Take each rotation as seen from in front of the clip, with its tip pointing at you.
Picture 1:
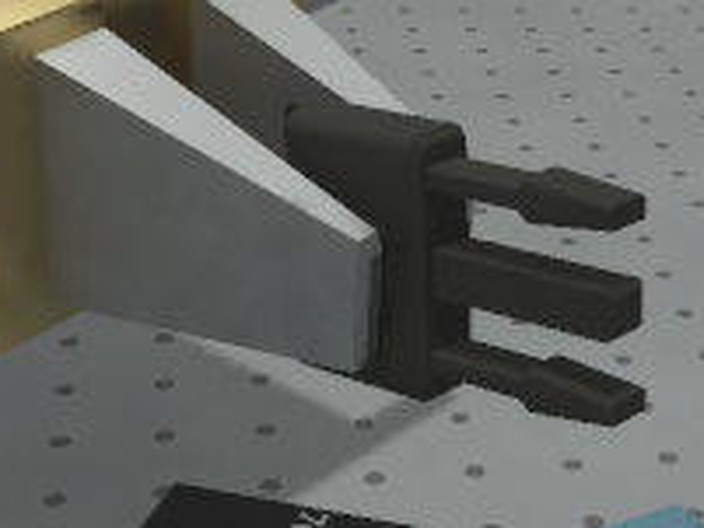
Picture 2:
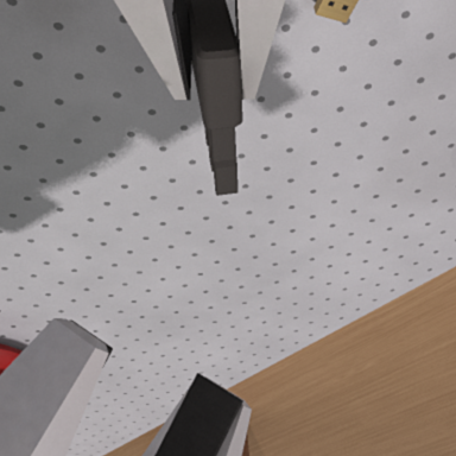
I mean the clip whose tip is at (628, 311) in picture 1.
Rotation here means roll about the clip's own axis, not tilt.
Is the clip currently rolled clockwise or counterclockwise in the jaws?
clockwise
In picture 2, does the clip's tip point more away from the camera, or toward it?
away
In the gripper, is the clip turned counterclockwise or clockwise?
clockwise
